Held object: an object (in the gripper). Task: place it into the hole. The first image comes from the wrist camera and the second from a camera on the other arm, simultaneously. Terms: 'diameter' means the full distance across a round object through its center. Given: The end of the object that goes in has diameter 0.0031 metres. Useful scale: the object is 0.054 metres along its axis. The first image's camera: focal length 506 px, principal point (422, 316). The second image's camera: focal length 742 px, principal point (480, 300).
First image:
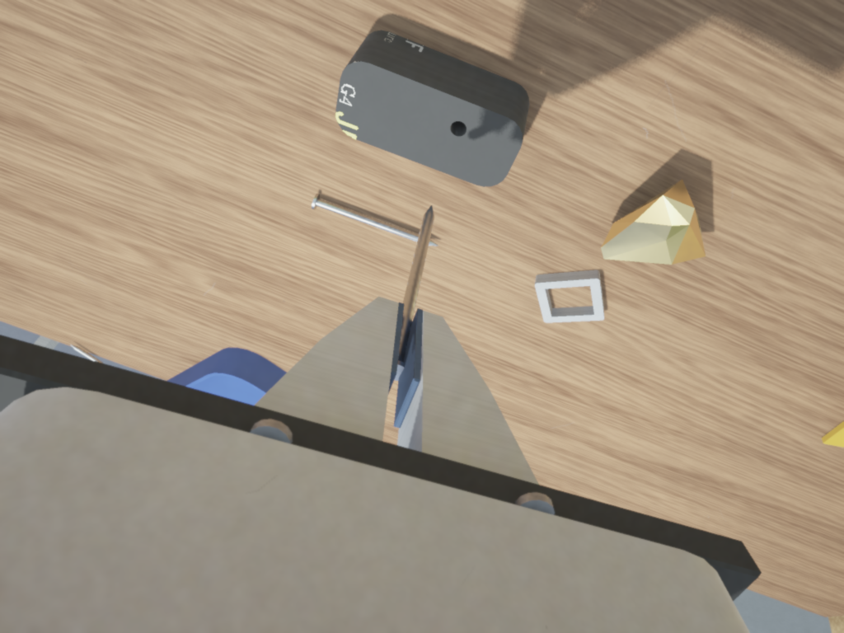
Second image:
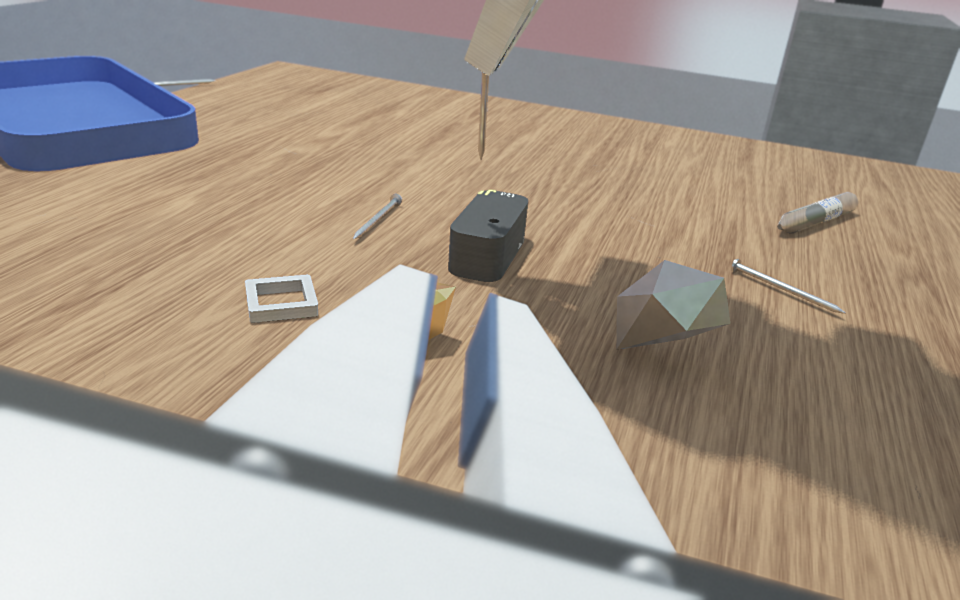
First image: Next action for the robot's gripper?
Tilt the object's rear end 4 degrees left, pivoting on its tip. Shift the object 8.2 mm towards the camera. Then slide it straight in.
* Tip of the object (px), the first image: (431, 205)
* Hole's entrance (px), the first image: (458, 128)
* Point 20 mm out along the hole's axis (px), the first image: (445, 168)
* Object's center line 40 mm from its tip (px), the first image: (405, 320)
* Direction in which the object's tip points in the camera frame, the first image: [0.16, -0.78, 0.60]
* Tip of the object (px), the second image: (480, 160)
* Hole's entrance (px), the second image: (494, 220)
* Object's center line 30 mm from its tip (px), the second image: (484, 91)
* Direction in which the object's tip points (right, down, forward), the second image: [-0.05, 0.84, 0.54]
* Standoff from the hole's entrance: 26.8 mm
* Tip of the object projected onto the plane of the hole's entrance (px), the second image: (476, 217)
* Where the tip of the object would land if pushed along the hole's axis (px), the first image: (449, 151)
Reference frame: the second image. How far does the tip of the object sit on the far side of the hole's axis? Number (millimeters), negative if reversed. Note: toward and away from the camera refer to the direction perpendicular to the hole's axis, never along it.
2.1
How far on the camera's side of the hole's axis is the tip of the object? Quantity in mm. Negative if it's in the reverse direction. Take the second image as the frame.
-2.1
